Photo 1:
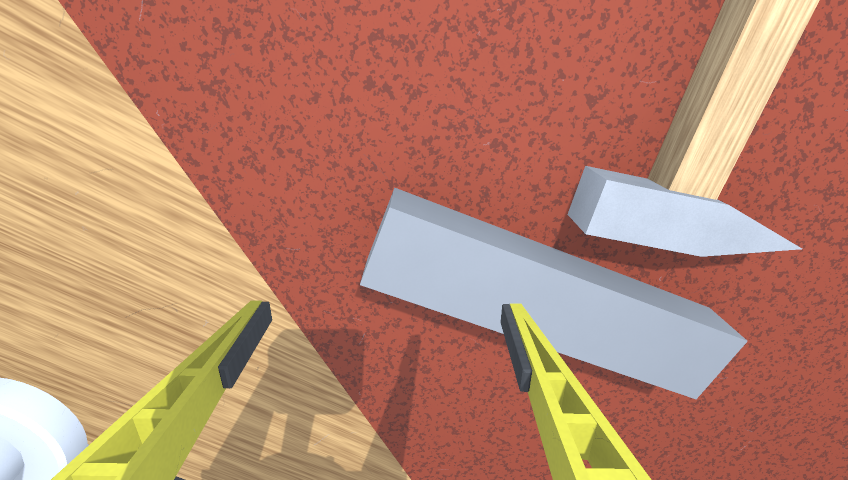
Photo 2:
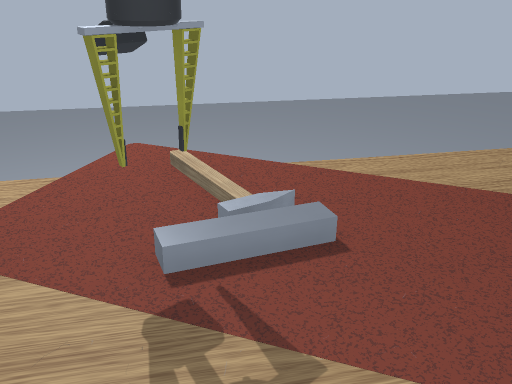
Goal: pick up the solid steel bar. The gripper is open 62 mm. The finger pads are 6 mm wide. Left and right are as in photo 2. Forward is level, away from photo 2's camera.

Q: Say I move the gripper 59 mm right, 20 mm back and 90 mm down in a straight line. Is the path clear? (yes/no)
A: no
